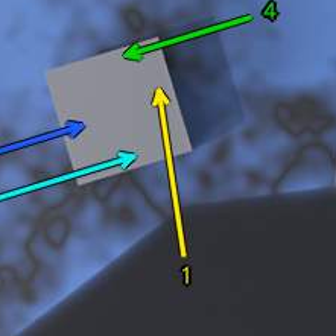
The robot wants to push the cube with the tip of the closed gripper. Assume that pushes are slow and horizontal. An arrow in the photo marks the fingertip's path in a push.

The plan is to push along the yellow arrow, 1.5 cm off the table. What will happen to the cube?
It slides, and turns counterclockwise by about 55° (seen from above).
